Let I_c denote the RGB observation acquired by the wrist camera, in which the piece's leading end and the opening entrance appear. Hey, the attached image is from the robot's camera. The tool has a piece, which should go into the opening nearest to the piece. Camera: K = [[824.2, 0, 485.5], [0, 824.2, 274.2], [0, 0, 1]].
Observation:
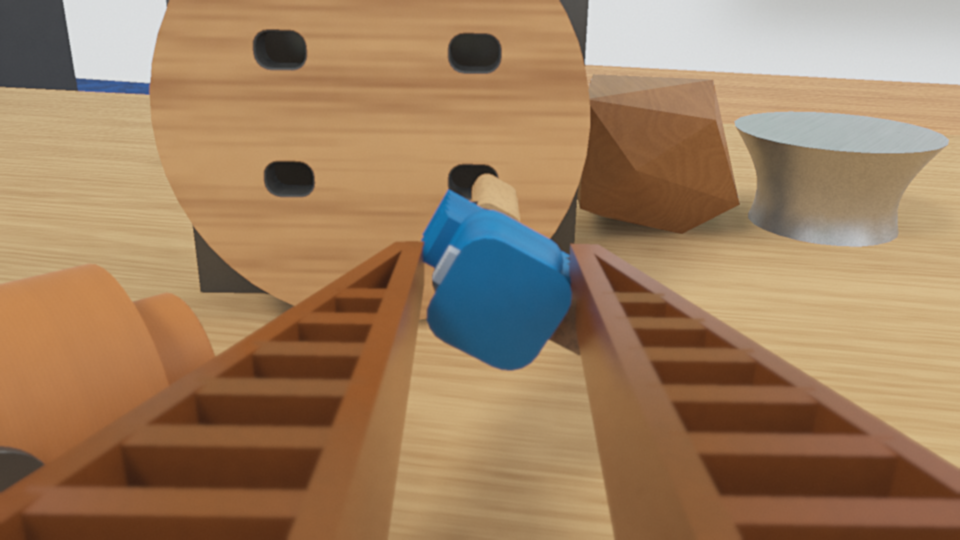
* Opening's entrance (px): (473, 182)
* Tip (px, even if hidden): (494, 192)
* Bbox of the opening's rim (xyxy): [449, 165, 496, 198]
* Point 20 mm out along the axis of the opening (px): (471, 211)
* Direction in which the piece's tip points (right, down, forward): [0.00, -0.37, 0.93]
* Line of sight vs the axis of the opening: 15.2°
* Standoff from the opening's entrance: 11 mm
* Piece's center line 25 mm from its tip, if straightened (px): (496, 235)
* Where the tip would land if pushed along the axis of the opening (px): (493, 178)
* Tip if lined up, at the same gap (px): (472, 197)

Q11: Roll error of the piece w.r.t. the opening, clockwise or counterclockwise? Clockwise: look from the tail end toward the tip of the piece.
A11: Clockwise

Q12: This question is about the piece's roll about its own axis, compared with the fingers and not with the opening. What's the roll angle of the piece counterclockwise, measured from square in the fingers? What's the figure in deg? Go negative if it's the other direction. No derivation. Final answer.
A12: -28.6

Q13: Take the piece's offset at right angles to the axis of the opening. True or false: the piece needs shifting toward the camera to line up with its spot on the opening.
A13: False
